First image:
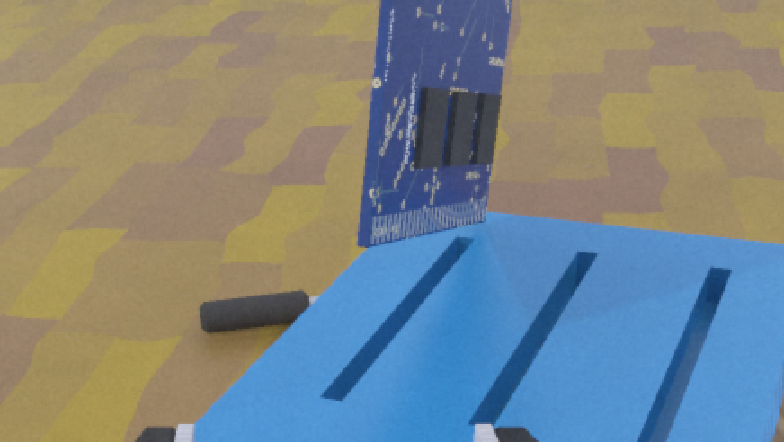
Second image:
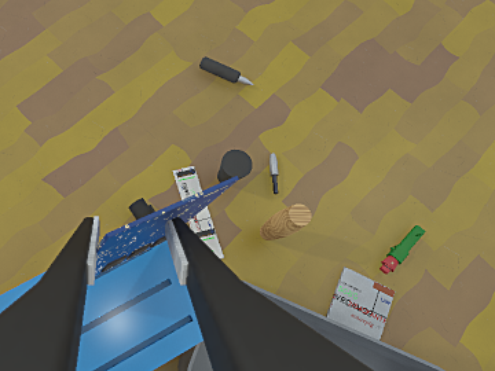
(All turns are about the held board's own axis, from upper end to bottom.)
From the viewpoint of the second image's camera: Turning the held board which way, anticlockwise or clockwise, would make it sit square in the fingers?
clockwise

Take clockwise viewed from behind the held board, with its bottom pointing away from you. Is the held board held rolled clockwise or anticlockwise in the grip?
anticlockwise

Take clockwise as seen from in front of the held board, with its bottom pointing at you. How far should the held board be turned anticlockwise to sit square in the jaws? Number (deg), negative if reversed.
+30
